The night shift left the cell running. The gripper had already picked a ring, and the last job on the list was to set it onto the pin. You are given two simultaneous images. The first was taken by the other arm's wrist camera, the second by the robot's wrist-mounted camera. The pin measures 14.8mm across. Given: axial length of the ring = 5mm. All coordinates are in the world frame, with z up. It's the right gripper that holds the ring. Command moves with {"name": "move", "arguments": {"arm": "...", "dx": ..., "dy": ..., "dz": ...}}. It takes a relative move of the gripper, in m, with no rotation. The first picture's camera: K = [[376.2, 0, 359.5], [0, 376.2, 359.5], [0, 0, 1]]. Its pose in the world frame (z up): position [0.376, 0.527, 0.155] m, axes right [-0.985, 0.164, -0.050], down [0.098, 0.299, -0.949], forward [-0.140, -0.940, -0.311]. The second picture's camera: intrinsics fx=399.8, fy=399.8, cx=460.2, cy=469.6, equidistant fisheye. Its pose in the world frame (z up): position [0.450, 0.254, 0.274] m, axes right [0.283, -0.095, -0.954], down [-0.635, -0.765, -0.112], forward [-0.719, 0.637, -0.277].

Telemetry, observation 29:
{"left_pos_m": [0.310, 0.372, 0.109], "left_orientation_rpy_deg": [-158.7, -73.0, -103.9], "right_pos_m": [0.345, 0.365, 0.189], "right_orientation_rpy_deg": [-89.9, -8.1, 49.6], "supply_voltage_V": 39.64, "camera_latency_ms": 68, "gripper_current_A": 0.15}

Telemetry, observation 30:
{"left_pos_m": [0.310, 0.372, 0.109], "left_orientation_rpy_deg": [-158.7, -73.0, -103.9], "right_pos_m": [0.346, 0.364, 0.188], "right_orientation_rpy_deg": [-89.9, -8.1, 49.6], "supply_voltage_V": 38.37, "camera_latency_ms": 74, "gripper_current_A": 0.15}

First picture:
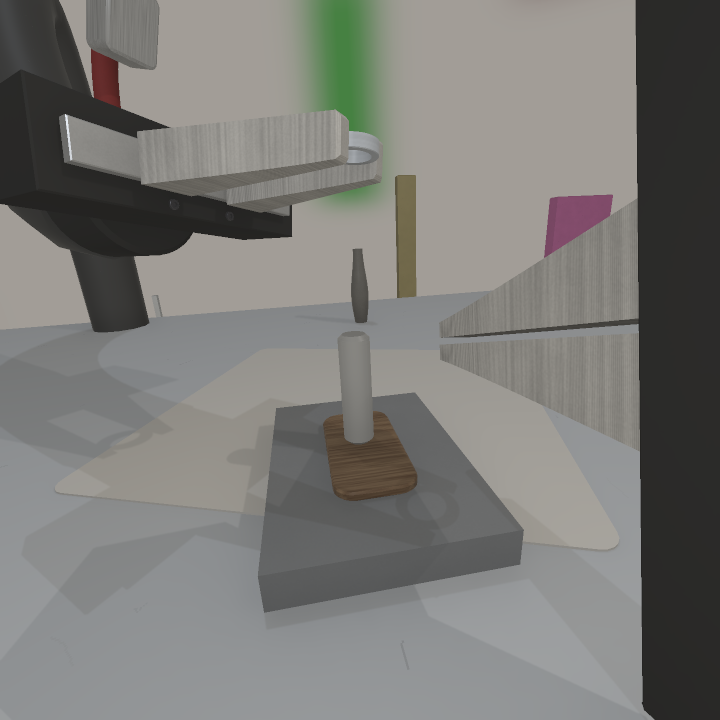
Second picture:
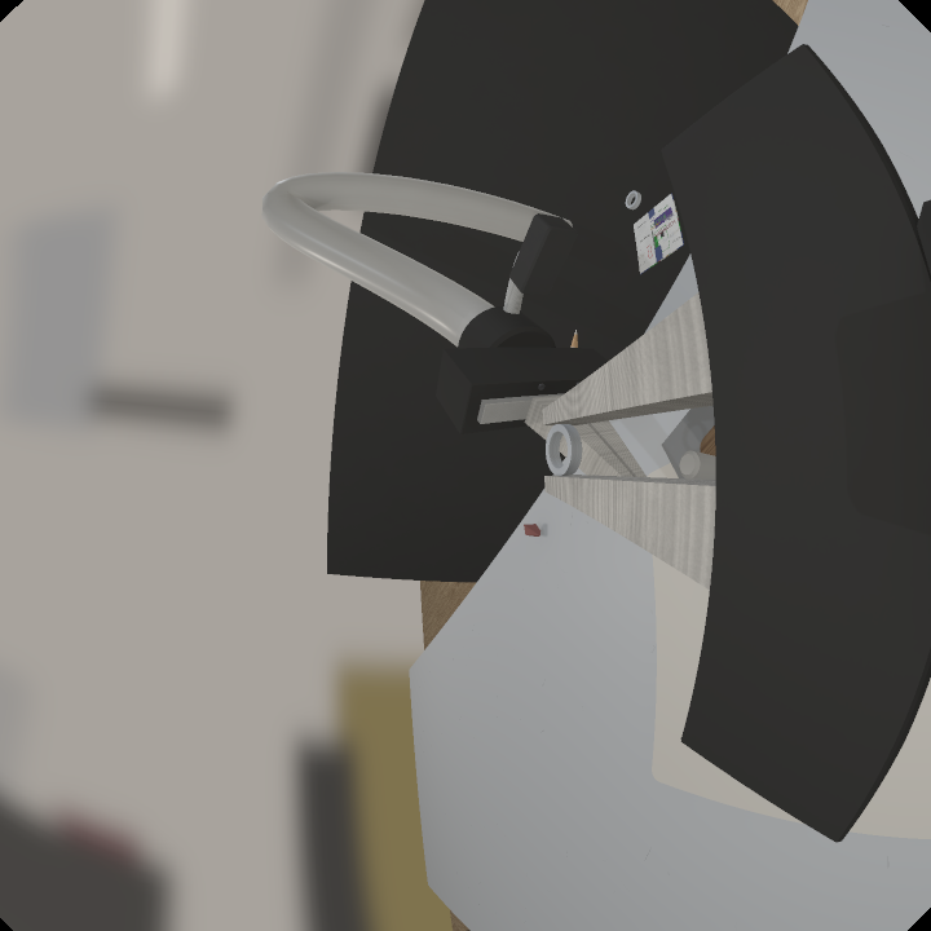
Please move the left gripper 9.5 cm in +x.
{"name": "move", "arguments": {"arm": "left", "dx": 0.095, "dy": 0.000, "dz": 0.000}}
